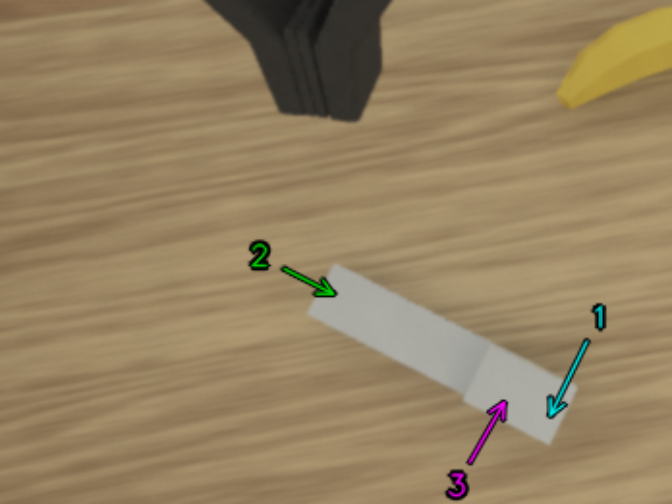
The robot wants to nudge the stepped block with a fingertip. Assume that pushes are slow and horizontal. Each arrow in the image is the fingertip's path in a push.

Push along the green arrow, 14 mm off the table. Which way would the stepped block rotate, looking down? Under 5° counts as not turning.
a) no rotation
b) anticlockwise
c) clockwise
a
